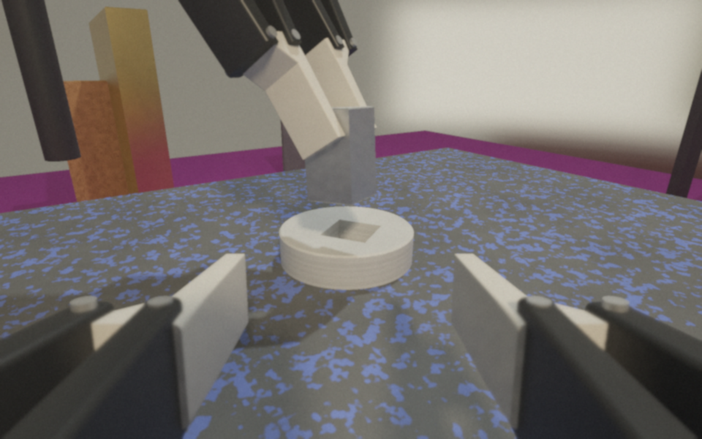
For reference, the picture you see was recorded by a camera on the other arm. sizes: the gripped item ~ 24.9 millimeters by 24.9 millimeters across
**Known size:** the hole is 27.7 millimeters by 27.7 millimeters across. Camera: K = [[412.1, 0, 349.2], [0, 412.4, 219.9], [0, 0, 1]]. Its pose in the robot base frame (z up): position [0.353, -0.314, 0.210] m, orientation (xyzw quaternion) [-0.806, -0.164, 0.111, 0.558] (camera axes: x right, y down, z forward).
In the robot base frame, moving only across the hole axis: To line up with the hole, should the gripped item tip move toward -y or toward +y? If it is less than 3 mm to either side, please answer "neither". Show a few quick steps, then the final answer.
Move to the right ≈ 4.8 mm, along [0.92, 0.39, 0.00]
Move further from the camera ≈ 29.3 mm, along [-0.39, 0.92, 0.00]
y: 4.8 × 0.39 + 29.3 × 0.92 = 28.8 mm
So: +y
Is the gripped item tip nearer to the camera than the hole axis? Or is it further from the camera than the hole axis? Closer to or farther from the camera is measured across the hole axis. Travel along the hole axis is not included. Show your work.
Tip at (342,197), hole at (351,230)
Gap along the axis ≈ 29.3 mm
Pushed straight in, it lands at (342,251)
Its miss has a component of 21.0 px nearer to the camera
Scale that way ≈ 0.72 px/mm
Offset = 21.0 / 0.72 = 29.2 mm
So: nearer
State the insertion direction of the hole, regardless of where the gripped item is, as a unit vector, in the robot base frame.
[0.00, 0.00, -1.00]
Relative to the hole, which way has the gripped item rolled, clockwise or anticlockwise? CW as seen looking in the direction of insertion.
clockwise
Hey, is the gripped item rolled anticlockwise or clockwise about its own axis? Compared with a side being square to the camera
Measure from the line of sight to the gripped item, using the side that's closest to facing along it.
clockwise
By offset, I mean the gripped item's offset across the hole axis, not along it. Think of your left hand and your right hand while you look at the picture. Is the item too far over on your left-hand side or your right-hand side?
It's too far over on the left-hand side.
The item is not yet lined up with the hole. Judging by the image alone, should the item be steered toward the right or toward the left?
Toward the right
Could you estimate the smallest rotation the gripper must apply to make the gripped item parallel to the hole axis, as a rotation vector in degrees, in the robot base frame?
[3, 4, 0]
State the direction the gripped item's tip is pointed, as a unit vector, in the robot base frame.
[0.07, -0.05, -1.00]
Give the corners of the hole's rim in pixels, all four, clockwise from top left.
(319,235), (339,219), (381,225), (365,242)
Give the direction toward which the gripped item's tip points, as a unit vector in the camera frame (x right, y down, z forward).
[0.04, 0.96, 0.28]
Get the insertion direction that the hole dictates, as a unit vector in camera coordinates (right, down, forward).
[0.00, 0.94, 0.35]
